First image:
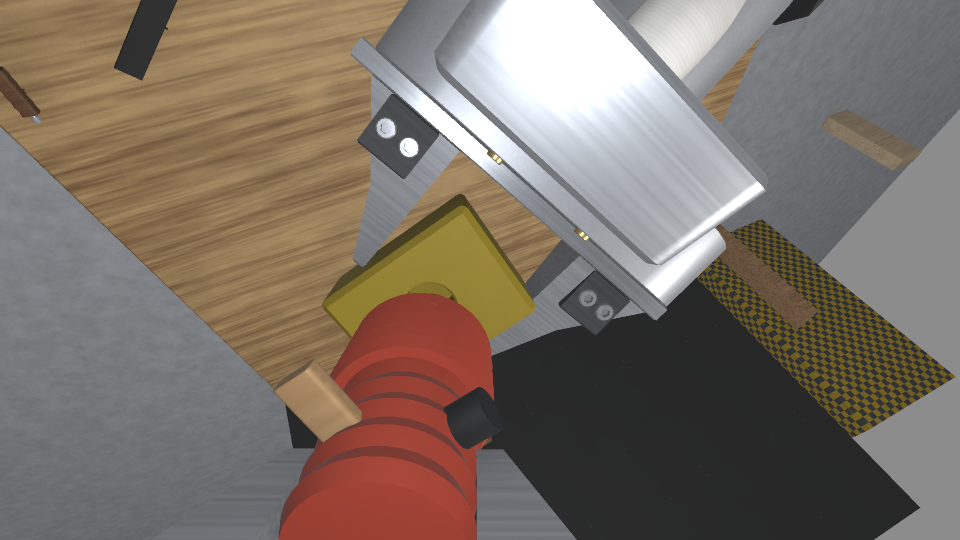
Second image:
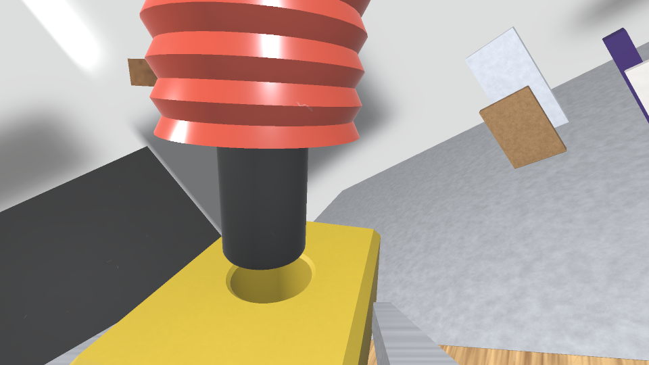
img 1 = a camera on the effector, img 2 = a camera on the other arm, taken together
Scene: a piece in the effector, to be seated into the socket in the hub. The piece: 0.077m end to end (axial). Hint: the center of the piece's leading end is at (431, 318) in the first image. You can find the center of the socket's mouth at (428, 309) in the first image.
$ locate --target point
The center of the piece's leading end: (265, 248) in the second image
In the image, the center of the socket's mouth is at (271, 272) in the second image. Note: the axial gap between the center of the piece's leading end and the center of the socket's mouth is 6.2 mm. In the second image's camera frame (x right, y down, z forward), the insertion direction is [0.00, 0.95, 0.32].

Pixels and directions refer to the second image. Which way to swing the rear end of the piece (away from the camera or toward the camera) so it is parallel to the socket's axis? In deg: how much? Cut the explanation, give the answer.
toward, 1°
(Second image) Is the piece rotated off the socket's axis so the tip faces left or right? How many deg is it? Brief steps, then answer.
Tip at (265, 248)
30 mm back along its center line: (263, 94)
If it were straight, that would be at (253, 94)
The difference has a component of 9.9 px right
At about 5.92 px/mm, that's 9.9 / 5.92 = 1.7 mm
Its rear end leans asin(1.7 / 30) = 3° that way, so its tip points left
Answer: left, 3°
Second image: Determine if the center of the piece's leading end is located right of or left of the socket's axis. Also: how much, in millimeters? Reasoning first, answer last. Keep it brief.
Tip at (265, 248), socket at (271, 272)
Gap along the axis ≈ 6.2 mm
Pushed straight in, it lands at (267, 274)
Its miss has a component of 4.8 px left
Scale that way ≈ 4.83 px/mm
Offset = 4.8 / 4.83 = 1.0 mm
Answer: left, 1.0 mm
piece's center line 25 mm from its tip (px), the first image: (421, 360)
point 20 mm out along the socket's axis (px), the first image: (425, 339)
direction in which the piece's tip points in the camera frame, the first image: [-0.01, -0.31, 0.95]
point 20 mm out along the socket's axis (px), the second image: (265, 183)
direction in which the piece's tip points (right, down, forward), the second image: [-0.05, 0.96, 0.29]
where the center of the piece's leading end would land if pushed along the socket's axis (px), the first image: (432, 309)
